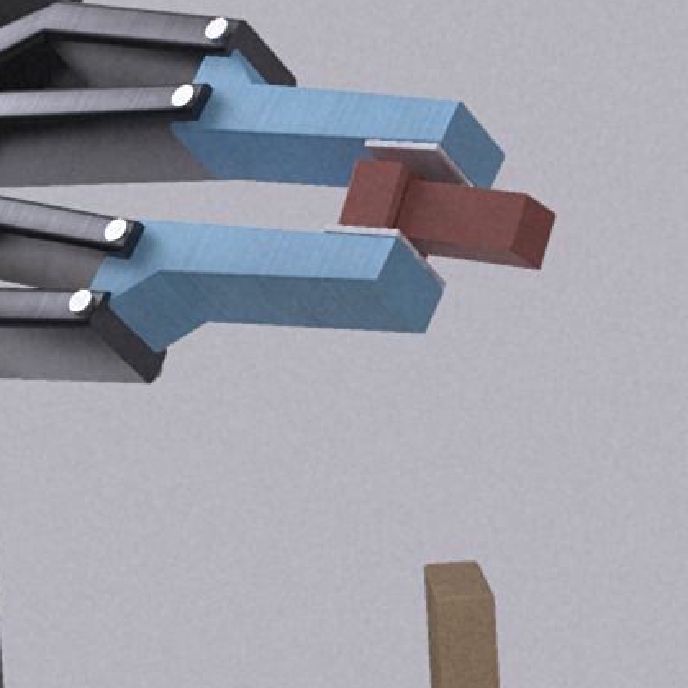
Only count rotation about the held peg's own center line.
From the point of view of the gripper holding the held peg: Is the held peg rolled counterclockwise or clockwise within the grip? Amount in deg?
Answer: Clockwise, 14°
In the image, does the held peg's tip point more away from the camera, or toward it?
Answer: Toward
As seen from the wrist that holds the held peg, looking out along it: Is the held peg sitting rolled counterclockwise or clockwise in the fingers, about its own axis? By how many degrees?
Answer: Clockwise, 14°
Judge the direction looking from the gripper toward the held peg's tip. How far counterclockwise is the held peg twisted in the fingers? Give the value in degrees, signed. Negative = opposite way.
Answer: -14
